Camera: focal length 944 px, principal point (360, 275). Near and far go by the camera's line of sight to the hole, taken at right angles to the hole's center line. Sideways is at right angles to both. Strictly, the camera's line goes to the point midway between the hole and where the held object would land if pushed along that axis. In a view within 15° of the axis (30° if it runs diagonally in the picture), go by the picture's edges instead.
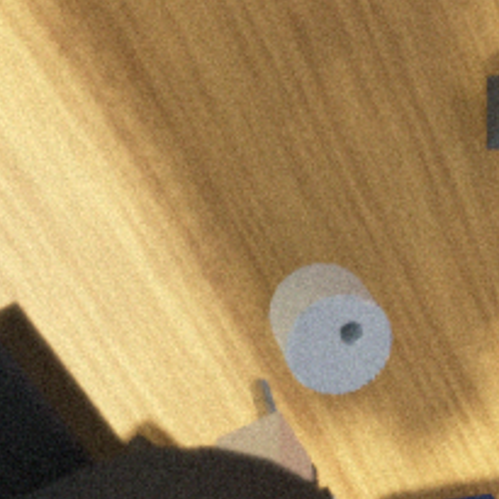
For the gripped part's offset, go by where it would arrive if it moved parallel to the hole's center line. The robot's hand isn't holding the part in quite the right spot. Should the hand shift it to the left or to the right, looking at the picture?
It should shift it to the right.
